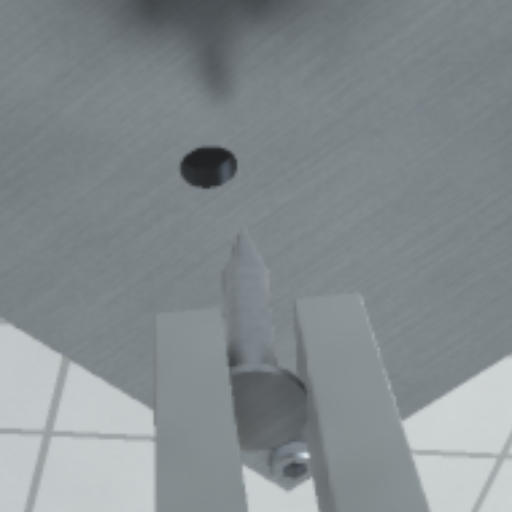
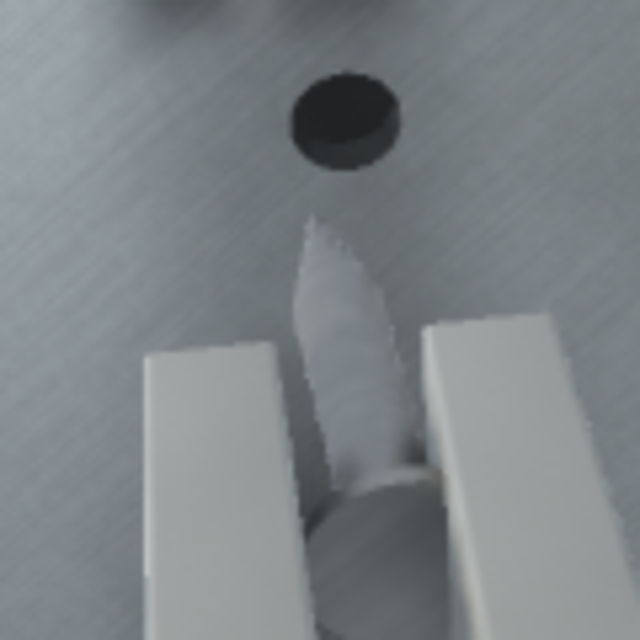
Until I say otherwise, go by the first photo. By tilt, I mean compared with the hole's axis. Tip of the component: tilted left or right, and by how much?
Right by 3°
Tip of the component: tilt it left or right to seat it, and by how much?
Left by 3°
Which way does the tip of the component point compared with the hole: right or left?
Right
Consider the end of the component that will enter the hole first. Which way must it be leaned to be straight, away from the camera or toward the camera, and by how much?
Toward the camera, 7°
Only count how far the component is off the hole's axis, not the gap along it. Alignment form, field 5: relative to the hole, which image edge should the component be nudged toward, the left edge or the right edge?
Left edge
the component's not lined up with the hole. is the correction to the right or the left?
to the left
